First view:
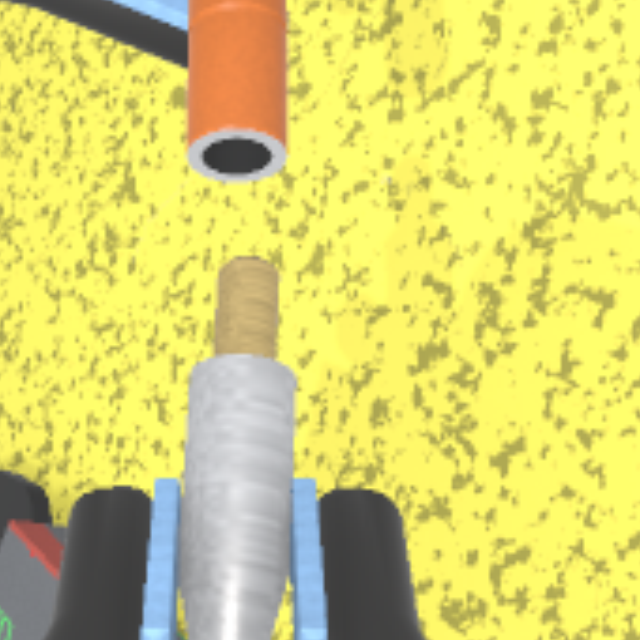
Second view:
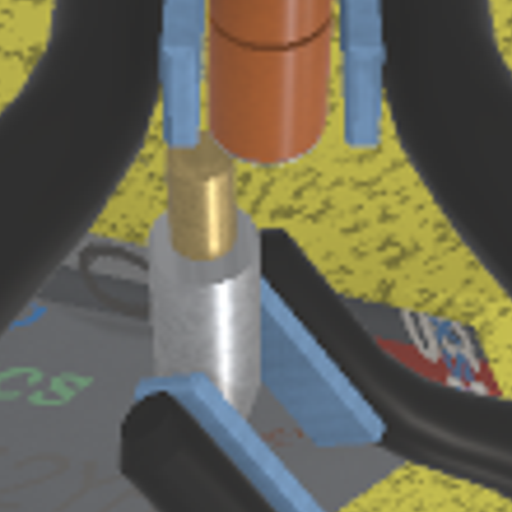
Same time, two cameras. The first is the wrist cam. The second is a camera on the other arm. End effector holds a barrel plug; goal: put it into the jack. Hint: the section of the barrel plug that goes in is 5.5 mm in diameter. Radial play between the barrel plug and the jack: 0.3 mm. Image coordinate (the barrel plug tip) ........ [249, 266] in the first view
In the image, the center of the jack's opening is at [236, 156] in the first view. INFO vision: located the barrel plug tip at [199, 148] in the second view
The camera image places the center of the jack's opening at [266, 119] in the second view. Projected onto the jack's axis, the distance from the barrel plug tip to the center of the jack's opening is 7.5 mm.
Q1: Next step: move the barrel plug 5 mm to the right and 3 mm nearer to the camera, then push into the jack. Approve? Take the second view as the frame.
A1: No. Swing the barrel plug's tail end 3 degrees further from the camera, pivoting on its leading end. Then make that move, and push it straight in.
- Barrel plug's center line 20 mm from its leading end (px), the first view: [238, 474]
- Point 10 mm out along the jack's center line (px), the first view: [236, 260]
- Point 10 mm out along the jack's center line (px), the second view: [264, 204]
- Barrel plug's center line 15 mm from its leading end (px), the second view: [204, 273]
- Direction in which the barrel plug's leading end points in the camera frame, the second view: [0.00, -0.77, -0.64]
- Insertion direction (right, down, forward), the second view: [0.02, -0.73, -0.68]
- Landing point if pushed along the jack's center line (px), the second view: [199, 83]
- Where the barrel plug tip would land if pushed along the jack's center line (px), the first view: [249, 191]

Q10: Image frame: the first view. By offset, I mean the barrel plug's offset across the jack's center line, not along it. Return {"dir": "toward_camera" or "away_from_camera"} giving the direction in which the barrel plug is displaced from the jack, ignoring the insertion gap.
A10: {"dir": "away_from_camera"}

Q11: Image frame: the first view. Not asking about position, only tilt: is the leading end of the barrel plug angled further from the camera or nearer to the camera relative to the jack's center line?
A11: Further
